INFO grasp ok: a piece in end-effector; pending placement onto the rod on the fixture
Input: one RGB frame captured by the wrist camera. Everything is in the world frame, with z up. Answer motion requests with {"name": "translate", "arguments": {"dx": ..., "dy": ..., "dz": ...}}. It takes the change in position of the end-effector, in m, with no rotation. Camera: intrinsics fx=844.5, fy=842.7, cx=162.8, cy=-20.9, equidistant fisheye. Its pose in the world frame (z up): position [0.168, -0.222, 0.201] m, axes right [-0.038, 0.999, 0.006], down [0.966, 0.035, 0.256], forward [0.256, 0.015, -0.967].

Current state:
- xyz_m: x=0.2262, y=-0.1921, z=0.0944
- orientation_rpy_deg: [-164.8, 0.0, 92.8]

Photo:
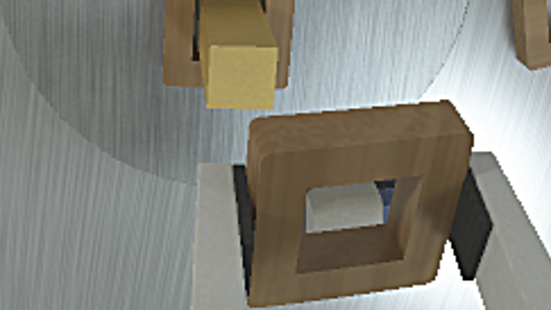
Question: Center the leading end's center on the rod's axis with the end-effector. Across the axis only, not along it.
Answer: {"name": "translate", "arguments": {"dx": 0.0013, "dy": -0.0103, "dz": 0.0000}}
